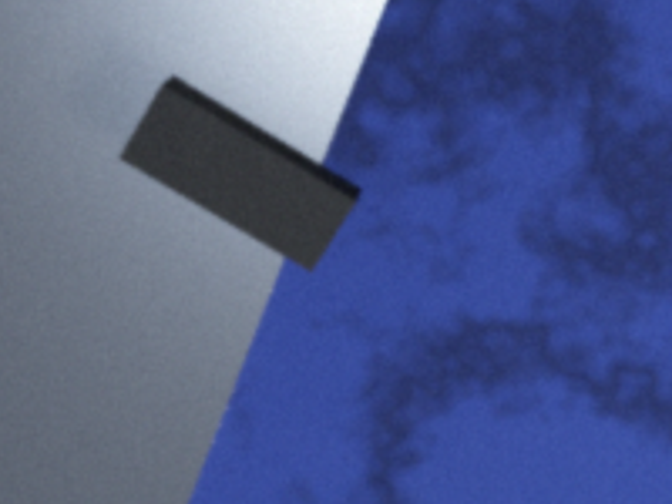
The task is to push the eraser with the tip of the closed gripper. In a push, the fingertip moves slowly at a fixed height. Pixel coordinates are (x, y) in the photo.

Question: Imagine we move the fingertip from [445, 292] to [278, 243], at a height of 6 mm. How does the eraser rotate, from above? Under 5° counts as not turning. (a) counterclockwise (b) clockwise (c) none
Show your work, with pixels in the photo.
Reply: In the photo, it goes mostly left.
The center of mass is at [242, 173].
The push's line passes below the center of mass.
Pushing left, below the center of mass, turns it clockwise.
Answer: b
